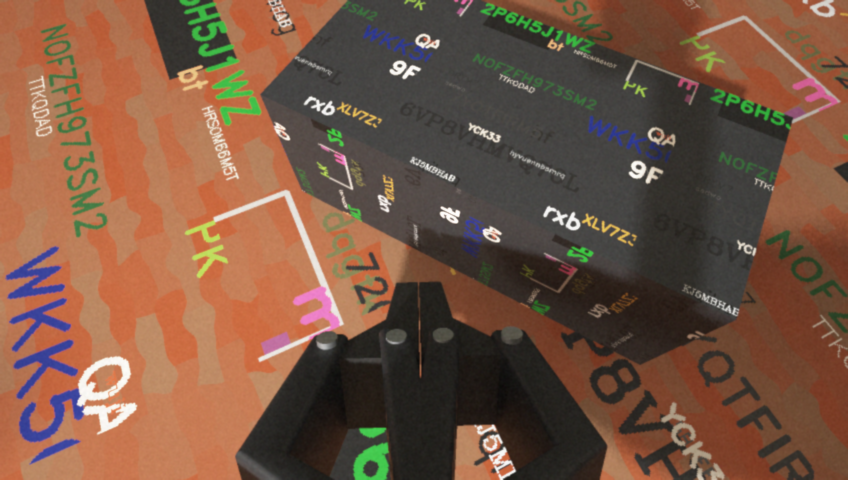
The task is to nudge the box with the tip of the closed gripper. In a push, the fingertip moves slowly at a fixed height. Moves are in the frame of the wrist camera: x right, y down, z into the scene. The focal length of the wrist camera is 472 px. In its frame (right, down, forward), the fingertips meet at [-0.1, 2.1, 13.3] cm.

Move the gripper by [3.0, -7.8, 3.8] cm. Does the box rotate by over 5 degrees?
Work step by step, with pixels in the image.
The push goes from [419, 313] to [504, 80].
In the image, it goes mostly up.
The center of mass is at [508, 159]. Projected to the push's height, it's at [515, 132].
The push's line passes left of the center of mass.
Pushing up, left of the center of mass, turns it clockwise.
Answer: Yes.
